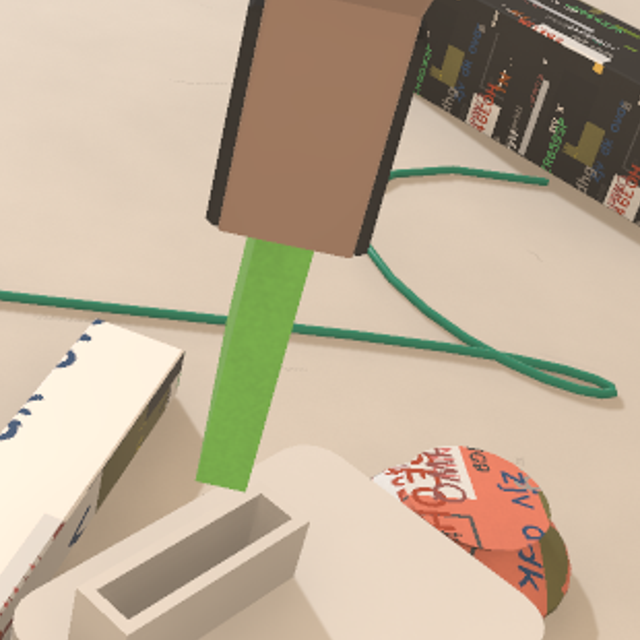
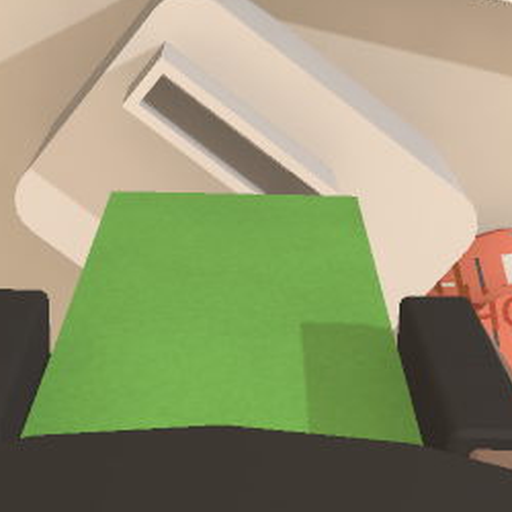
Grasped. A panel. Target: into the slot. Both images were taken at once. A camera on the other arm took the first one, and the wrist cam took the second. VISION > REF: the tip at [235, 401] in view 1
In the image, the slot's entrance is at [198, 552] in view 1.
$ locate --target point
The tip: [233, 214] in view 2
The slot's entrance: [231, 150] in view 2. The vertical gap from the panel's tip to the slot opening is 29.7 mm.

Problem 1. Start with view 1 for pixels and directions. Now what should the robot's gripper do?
Roll the panel 38.1° clockwise, as seen from its back end. Then push it straight in.
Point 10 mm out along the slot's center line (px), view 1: [210, 504]
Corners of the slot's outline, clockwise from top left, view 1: [96, 590], [261, 493], [292, 518], [128, 620]
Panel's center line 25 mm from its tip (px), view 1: [273, 254]
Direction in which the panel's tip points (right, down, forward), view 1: [-0.17, 0.78, 0.60]
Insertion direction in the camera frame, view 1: [-0.16, 0.80, 0.58]
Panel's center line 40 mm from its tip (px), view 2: [226, 359]
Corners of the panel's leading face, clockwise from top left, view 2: [111, 190], [356, 195], [354, 238], [112, 233]
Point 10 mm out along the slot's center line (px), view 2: [232, 169]
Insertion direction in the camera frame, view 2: [0.04, -0.24, 0.97]
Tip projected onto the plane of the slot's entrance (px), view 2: [232, 150]
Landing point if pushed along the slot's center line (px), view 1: [198, 552]
